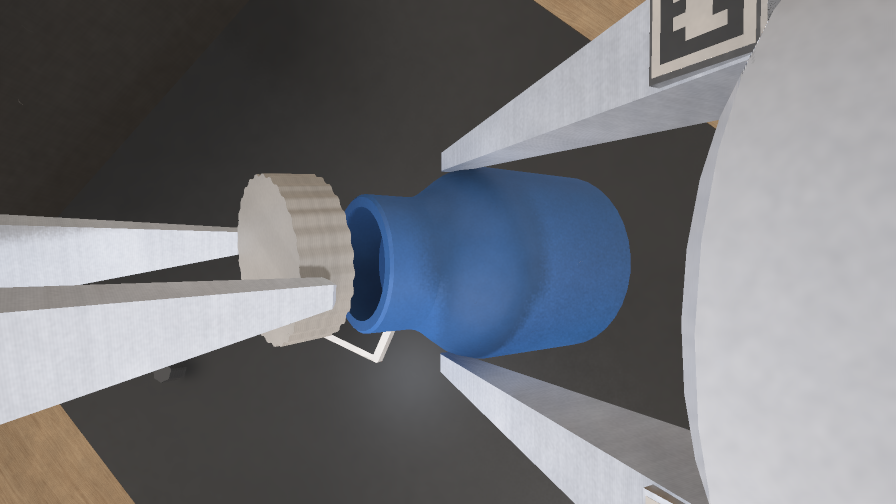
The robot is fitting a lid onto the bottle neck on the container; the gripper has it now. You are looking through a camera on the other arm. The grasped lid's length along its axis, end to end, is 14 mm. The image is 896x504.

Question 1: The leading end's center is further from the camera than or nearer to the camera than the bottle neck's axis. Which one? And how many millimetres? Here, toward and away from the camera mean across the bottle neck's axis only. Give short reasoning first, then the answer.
Leading end at [314, 255], bottle neck at [359, 263]
Gap along the axis ≈ 11.1 mm
Pushed straight on, it lands at [351, 255]
Its miss has a component of 8.2 px further from the camera
Scale that way ≈ 1.36 px/mm
Offset = 8.2 / 1.36 = 6.0 mm
Final answer: Further, 6.0 mm
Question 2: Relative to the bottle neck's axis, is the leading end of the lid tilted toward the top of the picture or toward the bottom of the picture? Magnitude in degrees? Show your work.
Leading end at [314, 255]
10 mm back along its center line: [279, 259]
If it were straight, that would be at [278, 256]
The difference has a component of 3.6 px toward the bottom of the picture
At about 3.66 px/mm, that's 3.6 / 3.66 = 1.0 mm
Its rear end leans asin(1.0 / 10) = 6° that way, so its leading end points toward the top of the picture
Final answer: Up, 6°
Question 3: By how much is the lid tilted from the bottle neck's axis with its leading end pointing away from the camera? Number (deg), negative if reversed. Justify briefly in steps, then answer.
Leading end at [314, 255]
10 mm back along its center line: [279, 259]
If it were straight, that would be at [278, 256]
The difference has a component of 1.0 px nearer to the camera
At about 0.99 px/mm, that's 1.0 / 0.99 = 1.0 mm
Its rear end leans asin(1.0 / 10) = 6° that way, so its leading end points further from the camera
Final answer: 6
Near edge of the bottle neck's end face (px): [389, 264]
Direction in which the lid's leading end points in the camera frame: [0.77, -0.10, 0.64]
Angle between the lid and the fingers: 0°
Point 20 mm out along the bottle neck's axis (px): [289, 264]
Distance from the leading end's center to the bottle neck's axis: 6.4 mm
